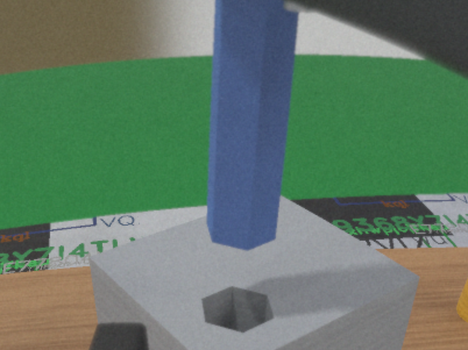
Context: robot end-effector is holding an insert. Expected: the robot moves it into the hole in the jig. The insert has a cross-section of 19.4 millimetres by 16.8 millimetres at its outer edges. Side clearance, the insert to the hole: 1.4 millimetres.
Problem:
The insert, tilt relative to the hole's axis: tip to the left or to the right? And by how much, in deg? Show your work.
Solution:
Tip at (240,231)
50 mm back along its center line: (253,47)
If it were straight, that would be at (246,45)
The difference has a component of 6.9 px to the right
At about 4.42 px/mm, that's 6.9 / 4.42 = 1.6 mm
Its tail end leans asin(1.6 / 50) = 2° that way, so its tip points to the left
Final answer: Left, 2 degrees
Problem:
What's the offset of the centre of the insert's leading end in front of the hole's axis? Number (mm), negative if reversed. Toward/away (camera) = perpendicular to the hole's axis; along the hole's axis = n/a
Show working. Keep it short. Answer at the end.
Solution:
Tip at (240,231), hole at (237,308)
Gap along the axis ≈ 24.3 mm
Pushed straight in, it lands at (237,304)
Its miss has a component of 3.8 px away from the viewer
Scale that way ≈ 2.06 px/mm
Offset = 3.8 / 2.06 = 1.8 mm
Final answer: -1.8
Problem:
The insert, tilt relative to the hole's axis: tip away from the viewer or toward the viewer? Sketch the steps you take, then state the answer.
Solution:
Tip at (240,231)
50 mm back along its center line: (253,47)
If it were straight, that would be at (246,45)
The difference has a component of 1.4 px toward the viewer
At about 0.87 px/mm, that's 1.4 / 0.87 = 1.6 mm
Its tail end leans asin(1.6 / 50) = 2° that way, so its tip points away from the viewer
Final answer: Away
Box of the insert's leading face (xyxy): [207, 214, 274, 249]
